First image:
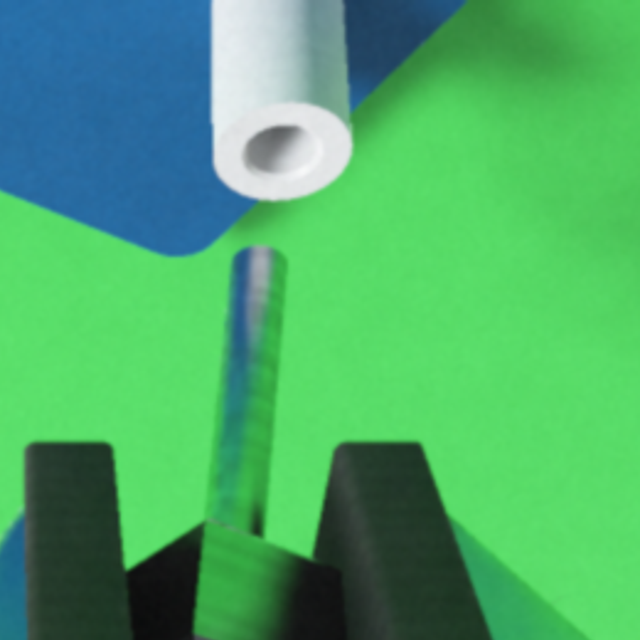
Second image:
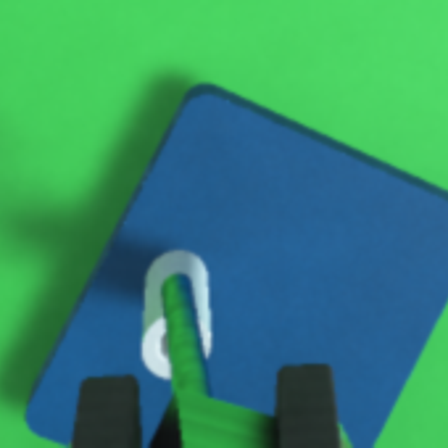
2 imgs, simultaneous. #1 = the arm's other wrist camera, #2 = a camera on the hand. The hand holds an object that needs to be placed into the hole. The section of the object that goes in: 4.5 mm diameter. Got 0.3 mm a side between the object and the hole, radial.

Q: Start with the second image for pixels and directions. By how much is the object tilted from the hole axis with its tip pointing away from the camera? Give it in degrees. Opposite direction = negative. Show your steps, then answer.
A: If it were straight, the object would be seen about 34° from end-on
It's seen about 35° from end-on
Its tail end leans 35 - 34 = 1° away from the camera, so its tip points toward the camera
Answer: -1
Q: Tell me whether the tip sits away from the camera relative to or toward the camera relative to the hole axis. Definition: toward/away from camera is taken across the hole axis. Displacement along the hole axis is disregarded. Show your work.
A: The second image: tip at [176, 288], hole at [176, 345]
The first image: tip at [259, 264], hole at [281, 153]
Let g be the gap along the axis, d the offset away from the second image's camera, and s the offset to the right in the second image
s ≈ 0.0 mm
In the second image it looks -6.7 mm out along the axis: 0.61 g + 0.79 d = -6.7
In the first image it looks 8.1 mm out along the axis: 0.74 g - 0.66 d - 0.13 s = 8.1
Solving: g = 2.0 mm, d = -10.0 mm
Answer: toward
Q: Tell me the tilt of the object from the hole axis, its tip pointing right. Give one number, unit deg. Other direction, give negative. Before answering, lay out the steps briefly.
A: Tip at [176, 288]
20 mm back along its center line: [193, 399]
If it were straight, that would be at [176, 401]
The difference has a component of 16.7 px right
At about 8.68 px/mm, that's 16.7 / 8.68 = 1.9 mm
Its tail end leans asin(1.9 / 20) = 5° that way, so its tip points left
Answer: -5
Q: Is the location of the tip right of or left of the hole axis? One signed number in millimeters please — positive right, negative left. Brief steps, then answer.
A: Tip at [176, 288], hole at [176, 345]
Gap along the axis ≈ 2.0 mm
Pushed straight in, it lands at [176, 278]
Its miss has a component of 0.2 px right
Scale that way ≈ 7.02 px/mm
Offset = 0.2 / 7.02 = 0.0 mm
Answer: 0.0
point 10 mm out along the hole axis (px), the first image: [285, 265]
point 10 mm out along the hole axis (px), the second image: [176, 401]
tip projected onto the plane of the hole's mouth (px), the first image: [258, 243]
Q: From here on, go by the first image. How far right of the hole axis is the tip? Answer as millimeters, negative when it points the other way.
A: -1.9
